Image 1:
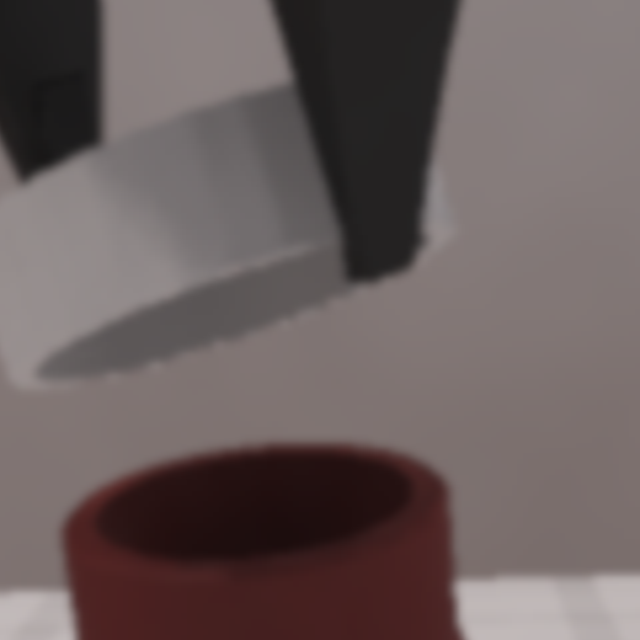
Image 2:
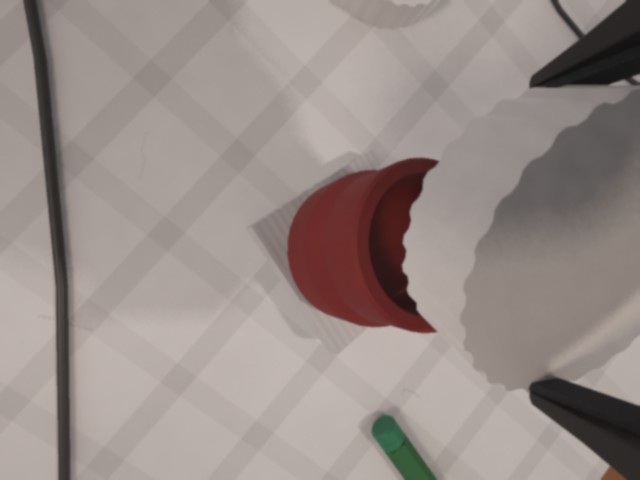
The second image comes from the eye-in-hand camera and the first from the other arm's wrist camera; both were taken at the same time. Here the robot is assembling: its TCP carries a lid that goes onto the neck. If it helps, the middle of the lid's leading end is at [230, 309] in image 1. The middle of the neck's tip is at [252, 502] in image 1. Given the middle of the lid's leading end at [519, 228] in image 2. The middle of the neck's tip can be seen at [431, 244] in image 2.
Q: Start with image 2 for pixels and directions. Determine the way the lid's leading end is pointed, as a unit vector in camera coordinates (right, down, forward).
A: [-0.30, -0.38, 0.88]
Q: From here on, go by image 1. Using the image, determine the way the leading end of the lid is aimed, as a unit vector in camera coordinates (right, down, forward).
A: [0.31, 0.95, 0.05]
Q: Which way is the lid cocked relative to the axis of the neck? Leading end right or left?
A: right
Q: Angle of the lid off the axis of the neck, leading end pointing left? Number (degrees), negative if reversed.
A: -12
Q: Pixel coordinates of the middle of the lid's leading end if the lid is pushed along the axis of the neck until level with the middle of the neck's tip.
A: [251, 510]
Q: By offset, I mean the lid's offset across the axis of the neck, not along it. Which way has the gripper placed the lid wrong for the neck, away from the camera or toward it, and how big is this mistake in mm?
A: Toward the camera, 3 mm.
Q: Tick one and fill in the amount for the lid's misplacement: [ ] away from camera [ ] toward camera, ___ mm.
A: Toward camera, 3 mm
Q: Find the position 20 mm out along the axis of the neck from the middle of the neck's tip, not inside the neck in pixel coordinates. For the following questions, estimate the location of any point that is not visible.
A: [235, 325]
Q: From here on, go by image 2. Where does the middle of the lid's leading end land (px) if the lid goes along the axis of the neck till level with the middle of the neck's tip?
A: [437, 236]
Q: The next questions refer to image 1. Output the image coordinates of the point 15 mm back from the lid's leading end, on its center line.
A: [187, 173]
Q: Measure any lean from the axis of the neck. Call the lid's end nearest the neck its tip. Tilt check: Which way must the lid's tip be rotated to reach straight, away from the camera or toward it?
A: The tip must be rotated 23° away from the camera.
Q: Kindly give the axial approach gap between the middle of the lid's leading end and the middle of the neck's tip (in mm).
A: 22 mm
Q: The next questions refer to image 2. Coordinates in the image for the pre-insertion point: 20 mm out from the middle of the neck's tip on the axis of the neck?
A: [501, 239]
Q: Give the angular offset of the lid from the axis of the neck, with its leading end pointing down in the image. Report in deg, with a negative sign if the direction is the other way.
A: -25
